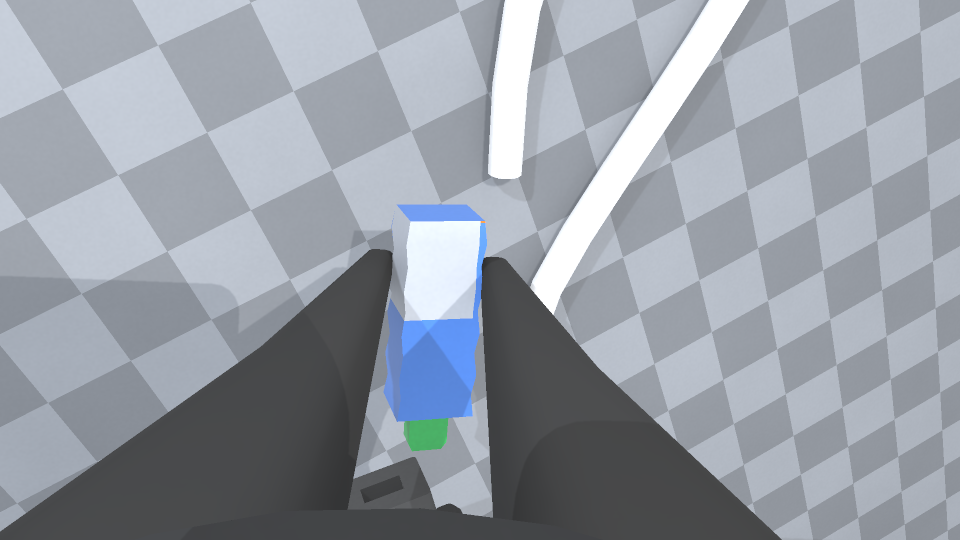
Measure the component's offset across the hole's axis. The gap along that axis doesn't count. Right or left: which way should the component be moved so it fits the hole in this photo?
left
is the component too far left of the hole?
no
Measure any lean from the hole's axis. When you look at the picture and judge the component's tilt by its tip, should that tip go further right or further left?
The tip should go further right.
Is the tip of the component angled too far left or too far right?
Too far left
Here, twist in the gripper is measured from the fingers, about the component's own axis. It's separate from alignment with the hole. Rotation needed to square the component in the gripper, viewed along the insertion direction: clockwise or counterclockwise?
Clockwise
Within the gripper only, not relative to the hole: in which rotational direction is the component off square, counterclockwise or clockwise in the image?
Counterclockwise
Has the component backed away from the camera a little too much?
Yes
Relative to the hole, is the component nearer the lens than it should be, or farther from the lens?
Farther
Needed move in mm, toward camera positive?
3.7 mm
